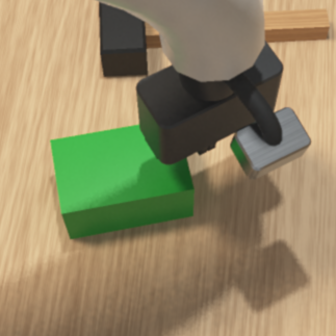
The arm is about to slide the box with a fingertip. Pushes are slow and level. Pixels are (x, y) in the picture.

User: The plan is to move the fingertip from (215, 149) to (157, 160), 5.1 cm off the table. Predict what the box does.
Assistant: It slides along with almost no turn.
